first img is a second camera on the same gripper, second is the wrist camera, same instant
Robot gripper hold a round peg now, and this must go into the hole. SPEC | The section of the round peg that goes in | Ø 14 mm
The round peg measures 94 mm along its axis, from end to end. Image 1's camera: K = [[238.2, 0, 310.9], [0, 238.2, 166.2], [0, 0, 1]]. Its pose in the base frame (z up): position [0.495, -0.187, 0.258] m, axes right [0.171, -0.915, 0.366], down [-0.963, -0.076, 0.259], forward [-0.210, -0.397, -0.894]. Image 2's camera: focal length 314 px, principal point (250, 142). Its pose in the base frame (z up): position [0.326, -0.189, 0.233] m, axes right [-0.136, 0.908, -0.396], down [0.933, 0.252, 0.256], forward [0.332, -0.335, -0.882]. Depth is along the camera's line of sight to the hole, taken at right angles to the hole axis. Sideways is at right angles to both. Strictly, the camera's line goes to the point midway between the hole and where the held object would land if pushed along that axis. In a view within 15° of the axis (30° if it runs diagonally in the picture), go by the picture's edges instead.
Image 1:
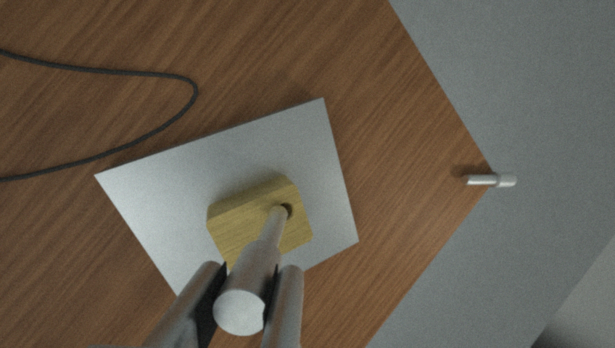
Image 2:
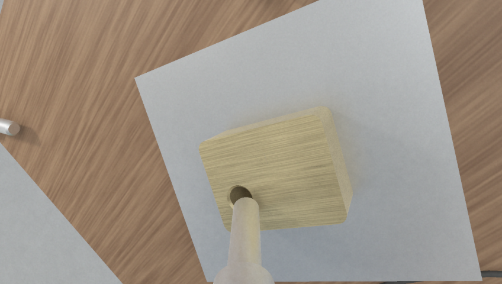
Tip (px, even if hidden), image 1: (278, 212)
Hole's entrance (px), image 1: (284, 212)
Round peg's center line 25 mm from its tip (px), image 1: (272, 228)
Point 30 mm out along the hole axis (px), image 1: (295, 230)
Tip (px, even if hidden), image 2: (246, 207)
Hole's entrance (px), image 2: (240, 199)
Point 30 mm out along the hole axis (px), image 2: (213, 225)
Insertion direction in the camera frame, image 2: [0.40, -0.26, 0.88]
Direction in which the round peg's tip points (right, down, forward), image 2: [0.00, -0.31, 0.95]
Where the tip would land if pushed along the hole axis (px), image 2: (248, 204)
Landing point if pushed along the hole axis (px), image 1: (277, 210)
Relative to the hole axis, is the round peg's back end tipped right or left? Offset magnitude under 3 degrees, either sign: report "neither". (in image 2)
Right
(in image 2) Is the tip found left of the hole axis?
No
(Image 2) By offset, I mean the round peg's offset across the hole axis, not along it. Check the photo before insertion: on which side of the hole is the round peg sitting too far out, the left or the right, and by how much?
The right, 5.5 mm
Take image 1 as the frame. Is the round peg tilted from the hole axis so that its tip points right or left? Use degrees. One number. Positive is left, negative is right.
-19.8
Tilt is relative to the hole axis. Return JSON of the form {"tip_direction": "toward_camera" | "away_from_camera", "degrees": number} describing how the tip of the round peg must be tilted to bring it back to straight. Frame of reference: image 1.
{"tip_direction": "toward_camera", "degrees": 12.7}
